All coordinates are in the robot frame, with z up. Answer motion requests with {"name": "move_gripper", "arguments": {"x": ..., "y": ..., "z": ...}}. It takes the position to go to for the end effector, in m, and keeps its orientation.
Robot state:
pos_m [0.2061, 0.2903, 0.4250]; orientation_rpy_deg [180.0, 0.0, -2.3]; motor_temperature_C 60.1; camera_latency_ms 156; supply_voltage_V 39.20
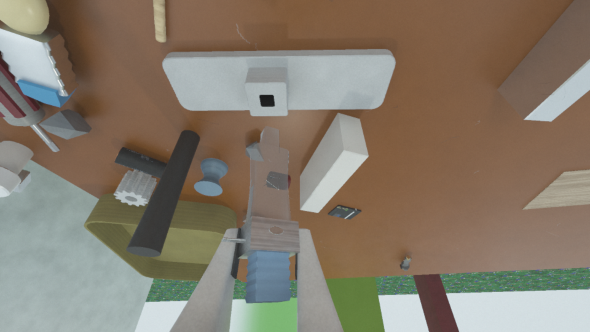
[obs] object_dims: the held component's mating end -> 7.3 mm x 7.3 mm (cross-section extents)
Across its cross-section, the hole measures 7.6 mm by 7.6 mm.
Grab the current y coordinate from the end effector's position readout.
0.2903 m
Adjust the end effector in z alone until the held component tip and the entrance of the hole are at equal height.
{"name": "move_gripper", "arguments": {"x": 0.2061, "y": 0.2903, "z": 0.4003}}
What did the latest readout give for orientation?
[180.0, 0.0, -2.3]
